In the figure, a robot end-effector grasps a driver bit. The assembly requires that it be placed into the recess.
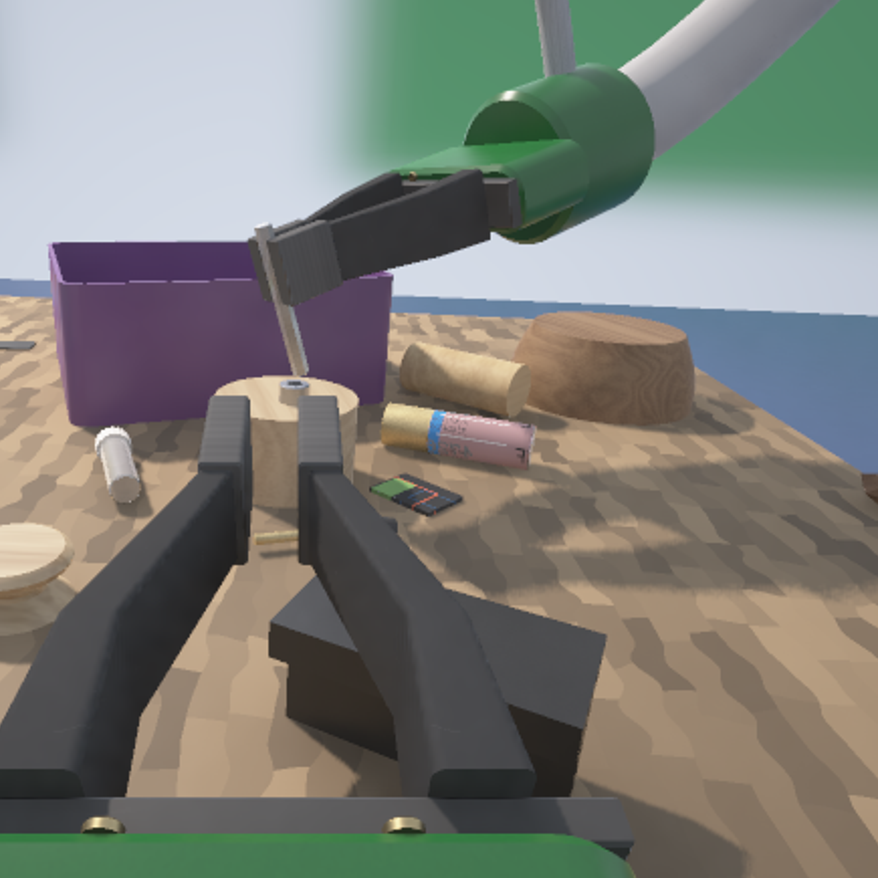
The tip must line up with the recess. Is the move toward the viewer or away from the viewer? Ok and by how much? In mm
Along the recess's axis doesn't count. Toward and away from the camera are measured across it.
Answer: Unclear from this view: probably between 4.0 mm toward and 9.0 mm away. I'd look again from closer, or from another side.
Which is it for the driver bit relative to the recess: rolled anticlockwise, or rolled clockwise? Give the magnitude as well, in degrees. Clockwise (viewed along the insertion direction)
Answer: Hard to tell from this view: somewhere between 10° clockwise and 46° anticlockwise. A closer look or another angle would help.
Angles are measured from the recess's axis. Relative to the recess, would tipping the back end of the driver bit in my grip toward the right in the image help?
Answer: Yes
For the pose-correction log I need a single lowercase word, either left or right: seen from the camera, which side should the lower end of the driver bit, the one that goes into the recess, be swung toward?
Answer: left
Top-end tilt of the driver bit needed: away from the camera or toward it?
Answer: The top end needs tilting 6° away from the camera.
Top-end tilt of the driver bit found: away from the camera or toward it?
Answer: The top end is tilted 6° toward the camera.
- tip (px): (301, 373)
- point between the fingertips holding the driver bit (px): (269, 272)
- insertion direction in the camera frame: [-0.03, 0.93, 0.37]
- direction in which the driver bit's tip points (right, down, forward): [0.24, 0.87, 0.44]
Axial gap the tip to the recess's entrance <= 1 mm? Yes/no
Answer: no
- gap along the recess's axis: 4.2 mm
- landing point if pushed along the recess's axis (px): (301, 383)
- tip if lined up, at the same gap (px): (295, 373)
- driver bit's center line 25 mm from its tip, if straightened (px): (303, 313)
